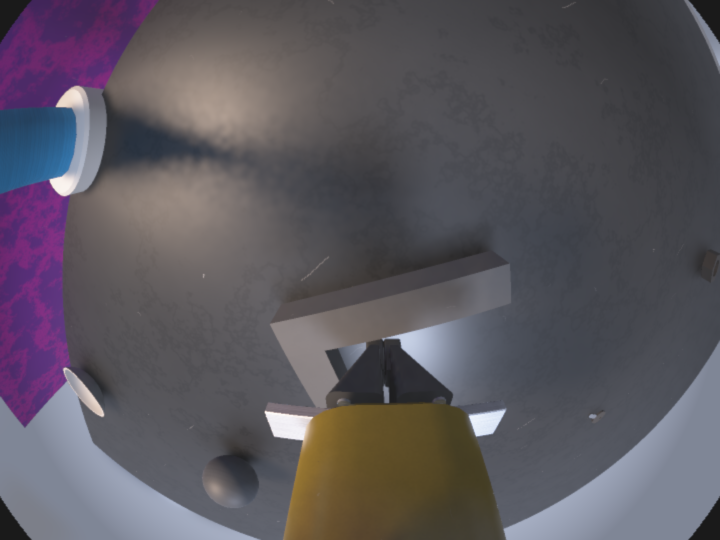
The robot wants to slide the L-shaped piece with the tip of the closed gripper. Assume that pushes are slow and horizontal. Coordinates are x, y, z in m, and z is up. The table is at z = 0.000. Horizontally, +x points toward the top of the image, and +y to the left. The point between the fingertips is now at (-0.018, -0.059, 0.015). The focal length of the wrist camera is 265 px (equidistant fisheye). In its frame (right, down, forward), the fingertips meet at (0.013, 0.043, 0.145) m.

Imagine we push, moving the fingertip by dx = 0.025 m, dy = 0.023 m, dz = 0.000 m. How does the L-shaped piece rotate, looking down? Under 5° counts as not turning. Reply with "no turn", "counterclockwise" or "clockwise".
counterclockwise

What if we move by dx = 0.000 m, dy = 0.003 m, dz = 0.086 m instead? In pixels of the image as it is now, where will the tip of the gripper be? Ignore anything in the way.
(383, 496)

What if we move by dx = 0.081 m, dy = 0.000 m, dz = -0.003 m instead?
(388, 198)
